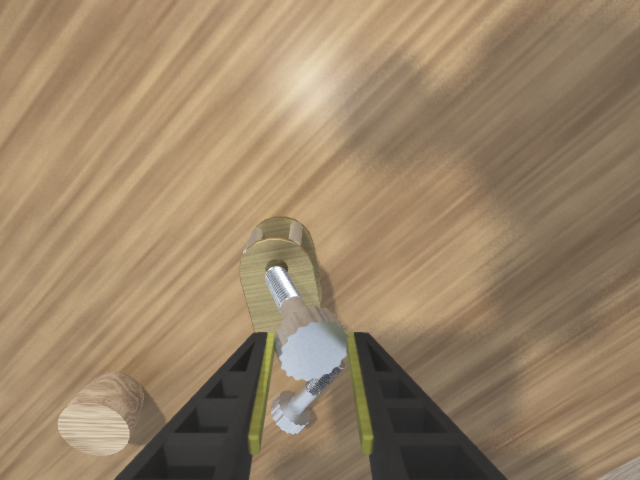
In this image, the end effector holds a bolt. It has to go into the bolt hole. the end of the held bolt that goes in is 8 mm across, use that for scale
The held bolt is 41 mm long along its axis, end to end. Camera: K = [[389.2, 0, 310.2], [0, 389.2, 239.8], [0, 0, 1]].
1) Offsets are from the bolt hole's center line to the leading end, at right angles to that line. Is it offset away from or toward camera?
Toward
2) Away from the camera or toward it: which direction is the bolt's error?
Toward the camera.
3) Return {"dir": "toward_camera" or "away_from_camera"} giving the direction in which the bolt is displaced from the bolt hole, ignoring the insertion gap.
{"dir": "toward_camera"}
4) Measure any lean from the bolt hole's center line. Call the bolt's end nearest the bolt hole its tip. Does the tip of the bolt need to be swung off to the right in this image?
Yes.
